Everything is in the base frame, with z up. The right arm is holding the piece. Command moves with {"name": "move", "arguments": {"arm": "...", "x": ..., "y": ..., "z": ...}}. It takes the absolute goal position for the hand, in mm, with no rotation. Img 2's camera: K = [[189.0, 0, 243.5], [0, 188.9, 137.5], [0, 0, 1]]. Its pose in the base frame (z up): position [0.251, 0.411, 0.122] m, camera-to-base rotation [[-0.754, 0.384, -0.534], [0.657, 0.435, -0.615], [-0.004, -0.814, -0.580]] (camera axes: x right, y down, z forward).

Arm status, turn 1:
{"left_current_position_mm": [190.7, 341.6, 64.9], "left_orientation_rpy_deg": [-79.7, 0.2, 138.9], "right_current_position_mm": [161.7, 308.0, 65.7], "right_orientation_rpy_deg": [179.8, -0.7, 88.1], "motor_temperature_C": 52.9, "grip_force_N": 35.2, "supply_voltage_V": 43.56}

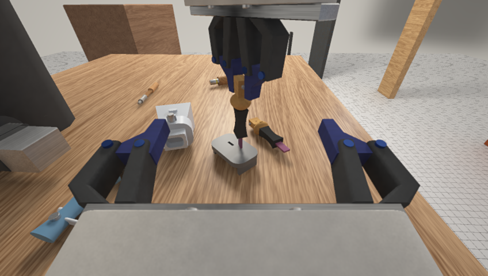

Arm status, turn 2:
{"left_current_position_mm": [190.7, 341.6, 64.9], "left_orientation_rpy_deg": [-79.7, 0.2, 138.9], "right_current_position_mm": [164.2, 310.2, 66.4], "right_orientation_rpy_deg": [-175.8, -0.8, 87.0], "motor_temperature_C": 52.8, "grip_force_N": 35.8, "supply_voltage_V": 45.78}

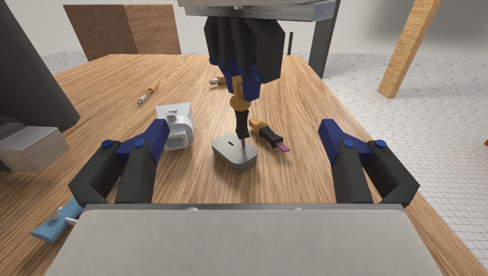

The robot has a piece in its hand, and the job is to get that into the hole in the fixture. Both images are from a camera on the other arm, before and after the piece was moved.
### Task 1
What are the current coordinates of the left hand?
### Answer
[190.7, 341.6, 64.9]

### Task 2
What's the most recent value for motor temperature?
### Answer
52.8 C

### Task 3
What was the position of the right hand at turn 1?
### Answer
[161.7, 308.0, 65.7]
